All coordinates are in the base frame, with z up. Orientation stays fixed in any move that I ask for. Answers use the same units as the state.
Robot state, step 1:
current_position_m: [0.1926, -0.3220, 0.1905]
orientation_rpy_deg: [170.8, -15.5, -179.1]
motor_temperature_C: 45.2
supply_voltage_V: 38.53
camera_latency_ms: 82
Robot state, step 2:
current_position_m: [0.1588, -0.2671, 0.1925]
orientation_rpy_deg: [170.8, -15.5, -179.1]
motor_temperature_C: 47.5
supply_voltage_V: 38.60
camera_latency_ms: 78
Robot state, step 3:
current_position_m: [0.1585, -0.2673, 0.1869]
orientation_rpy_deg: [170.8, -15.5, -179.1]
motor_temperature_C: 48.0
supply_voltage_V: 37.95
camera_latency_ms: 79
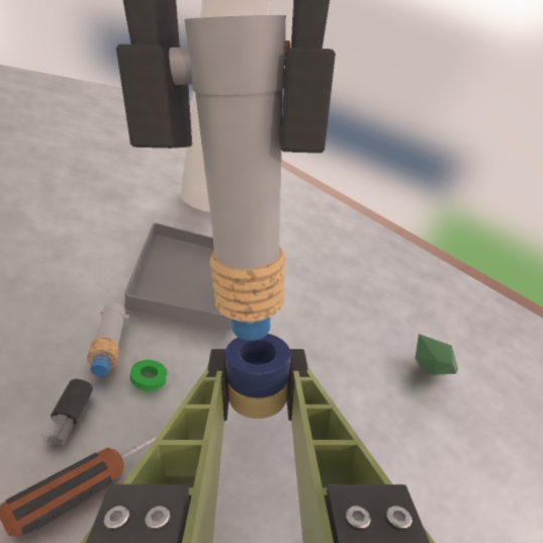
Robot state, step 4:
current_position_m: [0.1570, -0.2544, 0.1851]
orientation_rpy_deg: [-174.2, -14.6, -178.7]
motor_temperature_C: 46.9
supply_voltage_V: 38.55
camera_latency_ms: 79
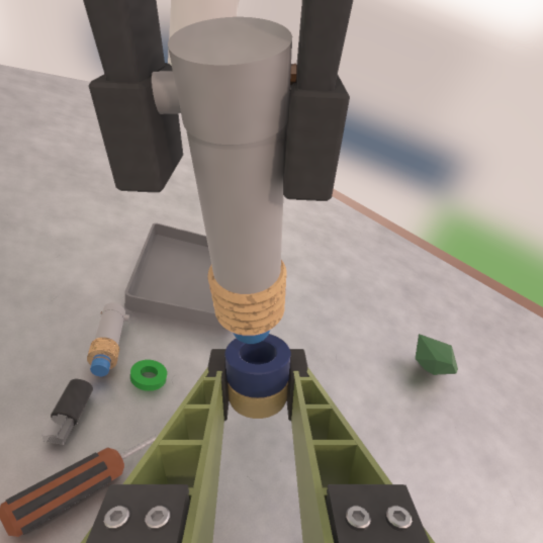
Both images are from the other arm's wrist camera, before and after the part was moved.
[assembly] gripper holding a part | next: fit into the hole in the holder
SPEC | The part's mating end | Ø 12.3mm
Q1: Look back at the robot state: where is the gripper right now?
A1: [0.1570, -0.2544, 0.1851]
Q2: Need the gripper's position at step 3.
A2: [0.1585, -0.2673, 0.1869]
